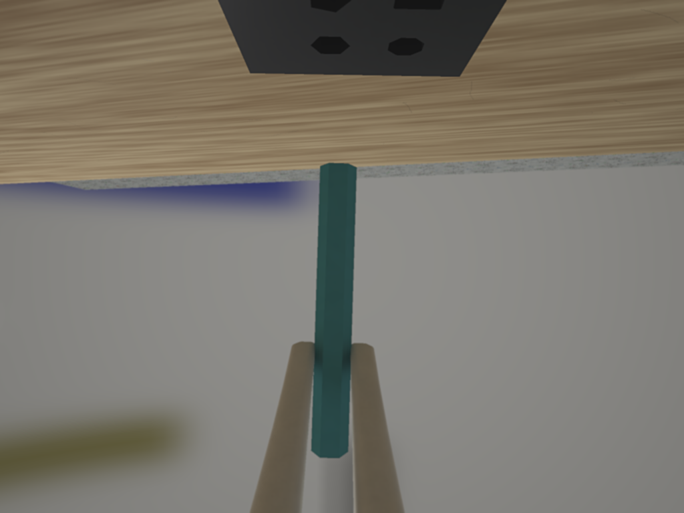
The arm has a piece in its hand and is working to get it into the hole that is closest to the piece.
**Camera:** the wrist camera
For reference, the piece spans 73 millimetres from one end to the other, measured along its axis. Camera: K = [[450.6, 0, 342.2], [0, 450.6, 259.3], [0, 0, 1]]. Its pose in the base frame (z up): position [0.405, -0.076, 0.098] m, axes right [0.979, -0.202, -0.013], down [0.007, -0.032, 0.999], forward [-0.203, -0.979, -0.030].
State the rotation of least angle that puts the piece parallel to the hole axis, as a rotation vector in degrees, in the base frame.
[-1, 1, 0]
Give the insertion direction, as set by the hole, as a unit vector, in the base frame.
[0.00, 0.00, -1.00]
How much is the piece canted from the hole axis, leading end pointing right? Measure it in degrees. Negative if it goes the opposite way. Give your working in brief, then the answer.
Leading end at (338, 166)
50 mm back along its center line: (332, 360)
If it were straight, that would be at (335, 361)
The difference has a component of 3.4 px left
At about 3.91 px/mm, that's 3.4 / 3.91 = 0.9 mm
Its rear end leans asin(0.9 / 50) = 1° that way, so its leading end points right
Answer: 1
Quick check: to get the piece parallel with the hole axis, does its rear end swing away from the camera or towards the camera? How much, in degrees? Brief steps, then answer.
If it were straight, the piece would be seen about 77° from end-on
It's seen about 77° from end-on
Its rear end leans 77 - 77 = 0°
Answer: 0 deg
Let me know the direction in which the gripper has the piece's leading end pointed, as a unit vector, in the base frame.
[0.02, 0.01, -1.00]
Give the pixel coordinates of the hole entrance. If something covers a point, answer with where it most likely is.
(330, 45)
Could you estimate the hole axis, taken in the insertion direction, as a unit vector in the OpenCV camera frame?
[0.01, -1.00, 0.03]
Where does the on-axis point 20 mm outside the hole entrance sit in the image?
(329, 120)
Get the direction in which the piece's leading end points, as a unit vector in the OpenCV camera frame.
[0.03, -1.00, 0.01]
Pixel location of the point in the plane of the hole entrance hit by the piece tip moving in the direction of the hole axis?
(340, 43)
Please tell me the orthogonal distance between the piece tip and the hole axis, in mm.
2.9 mm
